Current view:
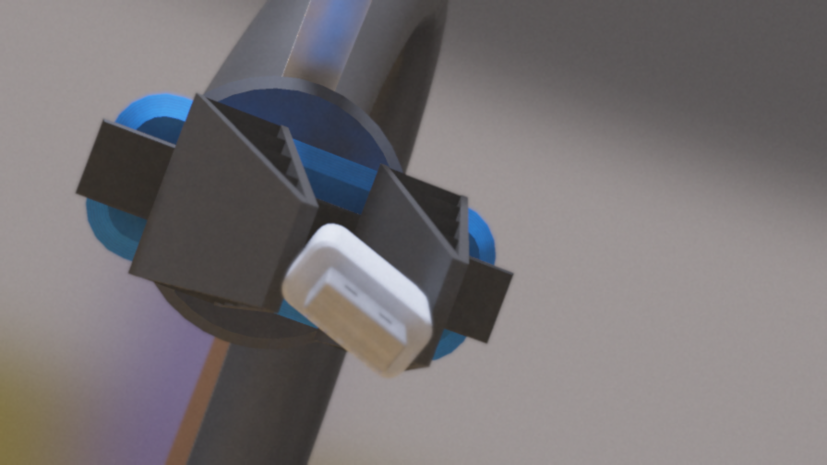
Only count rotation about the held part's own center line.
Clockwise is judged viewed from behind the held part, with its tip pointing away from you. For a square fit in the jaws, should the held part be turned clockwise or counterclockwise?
Clockwise
